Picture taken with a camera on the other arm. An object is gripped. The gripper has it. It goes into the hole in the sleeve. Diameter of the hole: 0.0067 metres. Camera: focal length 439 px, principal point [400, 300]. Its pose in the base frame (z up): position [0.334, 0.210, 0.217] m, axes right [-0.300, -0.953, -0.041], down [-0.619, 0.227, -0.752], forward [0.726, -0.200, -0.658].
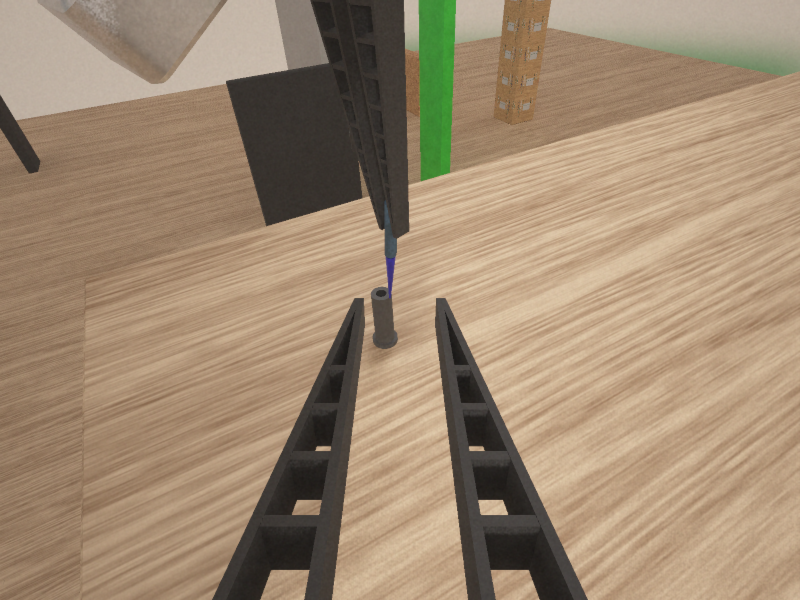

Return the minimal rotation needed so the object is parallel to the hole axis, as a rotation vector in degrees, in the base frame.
[0, 12, 0]
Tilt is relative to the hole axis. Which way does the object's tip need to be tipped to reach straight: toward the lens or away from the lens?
Toward the lens, by 11°.
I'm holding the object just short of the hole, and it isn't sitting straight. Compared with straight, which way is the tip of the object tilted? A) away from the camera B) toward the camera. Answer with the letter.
A
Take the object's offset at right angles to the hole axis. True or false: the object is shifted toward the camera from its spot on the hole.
True
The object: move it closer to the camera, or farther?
Farther
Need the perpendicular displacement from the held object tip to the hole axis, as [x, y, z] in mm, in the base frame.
[7.8, 3.5, 0.0]
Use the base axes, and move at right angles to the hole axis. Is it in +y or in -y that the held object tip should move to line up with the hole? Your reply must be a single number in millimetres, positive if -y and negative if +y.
-3.5
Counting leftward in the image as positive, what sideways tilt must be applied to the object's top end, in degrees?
3°
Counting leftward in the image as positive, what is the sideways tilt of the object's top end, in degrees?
-3°
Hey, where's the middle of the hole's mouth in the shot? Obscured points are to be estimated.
[381, 293]
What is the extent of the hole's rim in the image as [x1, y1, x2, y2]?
[375, 289, 386, 296]
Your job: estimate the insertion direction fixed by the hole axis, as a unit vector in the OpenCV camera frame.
[0.04, 0.75, 0.66]
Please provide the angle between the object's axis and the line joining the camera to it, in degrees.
38°
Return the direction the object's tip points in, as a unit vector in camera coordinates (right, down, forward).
[-0.03, 0.61, 0.79]
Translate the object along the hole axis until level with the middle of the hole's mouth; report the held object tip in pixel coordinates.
[390, 299]
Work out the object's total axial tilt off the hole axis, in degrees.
12°
